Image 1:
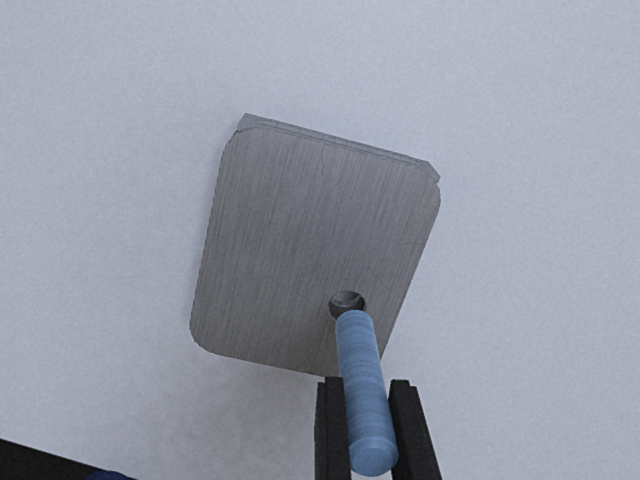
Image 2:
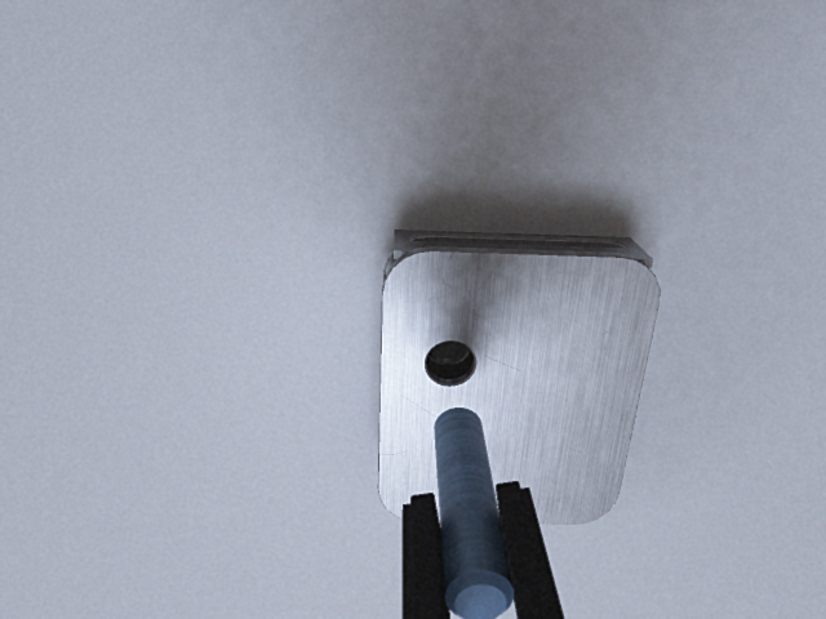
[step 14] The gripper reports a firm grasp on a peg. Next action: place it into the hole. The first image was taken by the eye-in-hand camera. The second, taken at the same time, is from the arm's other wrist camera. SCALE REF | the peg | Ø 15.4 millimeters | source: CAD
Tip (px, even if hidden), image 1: [353, 323]
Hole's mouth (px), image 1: [347, 307]
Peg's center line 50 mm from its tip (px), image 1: [365, 410]
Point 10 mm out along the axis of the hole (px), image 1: [348, 319]
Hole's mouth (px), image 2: [450, 363]
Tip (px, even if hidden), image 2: [457, 424]
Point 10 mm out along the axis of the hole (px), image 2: [452, 378]
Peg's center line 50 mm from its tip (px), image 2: [472, 537]
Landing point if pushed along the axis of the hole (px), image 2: [452, 384]
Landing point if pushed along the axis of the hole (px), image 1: [349, 292]
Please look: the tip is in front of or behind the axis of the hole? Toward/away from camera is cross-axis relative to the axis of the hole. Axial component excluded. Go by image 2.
Behind
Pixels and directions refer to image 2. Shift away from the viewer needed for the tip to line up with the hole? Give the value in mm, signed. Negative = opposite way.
-8
